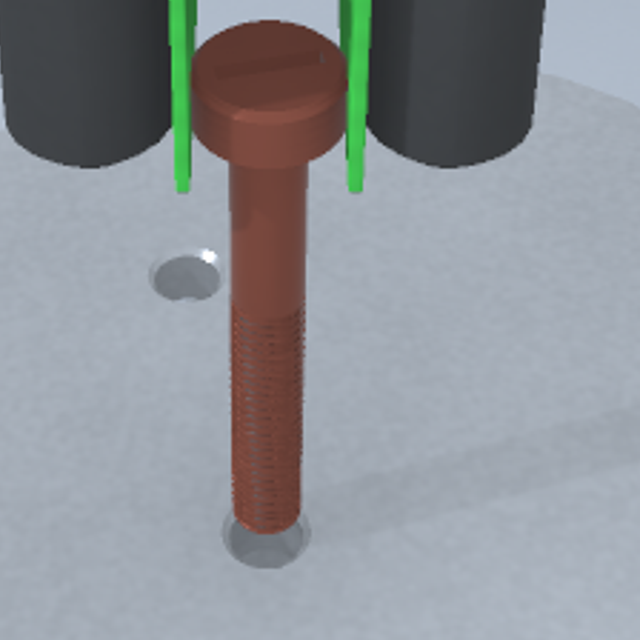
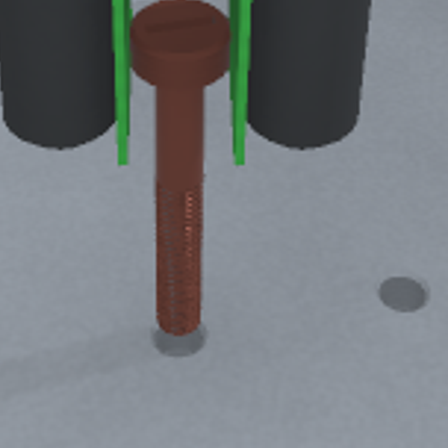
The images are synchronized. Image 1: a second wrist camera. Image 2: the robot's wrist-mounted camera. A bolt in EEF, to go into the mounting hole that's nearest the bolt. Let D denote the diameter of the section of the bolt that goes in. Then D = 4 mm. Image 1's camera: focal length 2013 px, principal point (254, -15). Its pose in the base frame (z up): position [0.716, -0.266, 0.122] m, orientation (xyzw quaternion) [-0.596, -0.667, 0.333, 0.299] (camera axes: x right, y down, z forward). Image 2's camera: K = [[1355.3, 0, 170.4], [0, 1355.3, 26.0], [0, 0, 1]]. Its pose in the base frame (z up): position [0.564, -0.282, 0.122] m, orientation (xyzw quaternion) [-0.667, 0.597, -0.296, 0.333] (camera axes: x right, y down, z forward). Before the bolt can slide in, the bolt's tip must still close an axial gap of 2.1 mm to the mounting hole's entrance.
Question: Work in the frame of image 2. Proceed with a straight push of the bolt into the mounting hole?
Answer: Yes. It's lined up and straight, so slide it straight in.
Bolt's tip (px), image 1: (266, 508)
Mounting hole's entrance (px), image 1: (266, 531)
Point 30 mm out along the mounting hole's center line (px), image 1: (270, 134)
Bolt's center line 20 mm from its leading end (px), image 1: (268, 253)
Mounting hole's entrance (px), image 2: (178, 334)
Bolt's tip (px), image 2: (178, 319)
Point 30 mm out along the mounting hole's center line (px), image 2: (179, 70)
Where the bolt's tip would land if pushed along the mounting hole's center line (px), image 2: (178, 334)
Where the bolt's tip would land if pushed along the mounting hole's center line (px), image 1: (266, 531)
